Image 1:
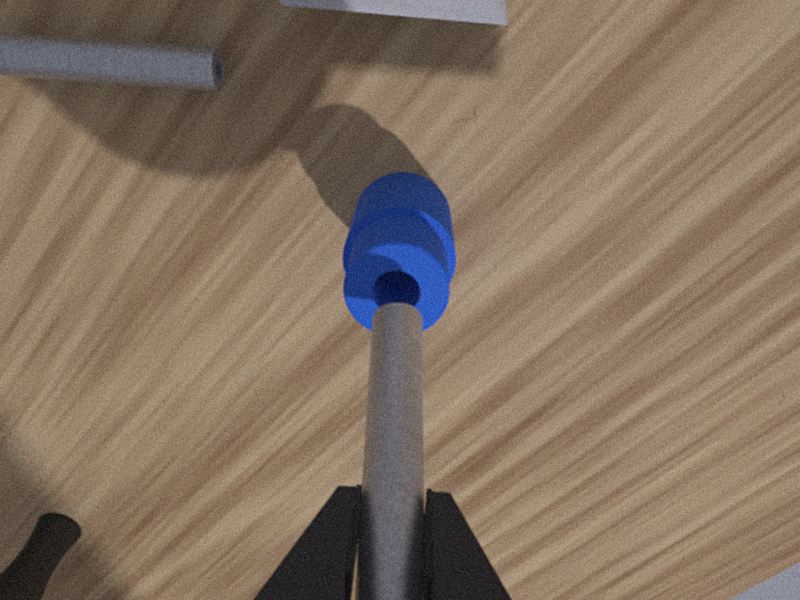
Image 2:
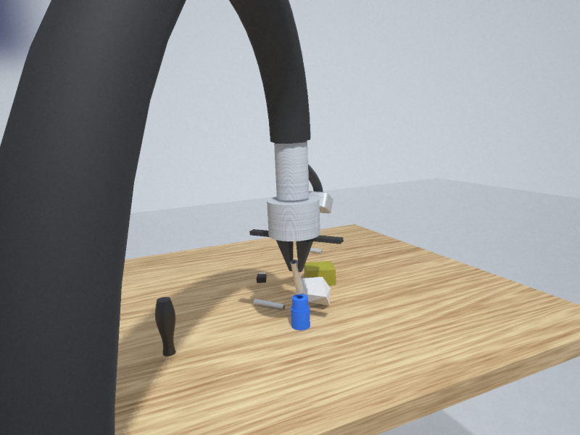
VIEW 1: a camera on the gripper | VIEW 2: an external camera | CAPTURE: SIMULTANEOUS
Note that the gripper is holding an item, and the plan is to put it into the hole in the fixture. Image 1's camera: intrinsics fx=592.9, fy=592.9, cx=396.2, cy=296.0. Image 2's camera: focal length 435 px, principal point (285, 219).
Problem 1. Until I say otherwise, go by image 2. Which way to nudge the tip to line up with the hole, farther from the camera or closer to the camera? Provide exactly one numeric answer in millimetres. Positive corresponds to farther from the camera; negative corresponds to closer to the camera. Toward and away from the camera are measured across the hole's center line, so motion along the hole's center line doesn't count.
1
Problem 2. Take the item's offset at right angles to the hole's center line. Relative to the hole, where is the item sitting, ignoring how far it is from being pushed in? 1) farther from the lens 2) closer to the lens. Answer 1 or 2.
2
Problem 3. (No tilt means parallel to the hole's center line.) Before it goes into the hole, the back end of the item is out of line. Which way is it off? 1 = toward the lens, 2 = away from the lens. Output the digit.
1
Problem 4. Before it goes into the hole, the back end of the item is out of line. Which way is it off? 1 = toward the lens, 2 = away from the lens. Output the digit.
1
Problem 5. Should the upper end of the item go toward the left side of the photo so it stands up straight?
No
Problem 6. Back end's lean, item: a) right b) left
b
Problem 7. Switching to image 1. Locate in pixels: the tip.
(397, 319)
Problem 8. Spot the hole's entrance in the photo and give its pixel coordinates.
(396, 292)
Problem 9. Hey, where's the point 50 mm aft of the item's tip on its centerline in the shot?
(389, 595)
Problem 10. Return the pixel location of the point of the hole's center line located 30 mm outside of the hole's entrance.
(388, 376)
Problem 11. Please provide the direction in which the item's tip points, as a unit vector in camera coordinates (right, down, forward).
[0.02, -0.75, 0.66]
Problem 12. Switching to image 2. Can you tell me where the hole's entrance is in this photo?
(299, 297)
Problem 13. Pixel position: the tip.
(299, 291)
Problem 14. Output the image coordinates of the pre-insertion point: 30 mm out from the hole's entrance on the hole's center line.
(299, 276)
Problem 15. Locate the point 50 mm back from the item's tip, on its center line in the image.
(294, 263)
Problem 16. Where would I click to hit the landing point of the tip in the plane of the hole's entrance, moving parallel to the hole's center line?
(300, 297)
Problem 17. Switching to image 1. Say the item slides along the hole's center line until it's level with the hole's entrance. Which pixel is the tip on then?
(399, 297)
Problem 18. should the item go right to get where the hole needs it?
no
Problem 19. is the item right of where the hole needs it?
yes
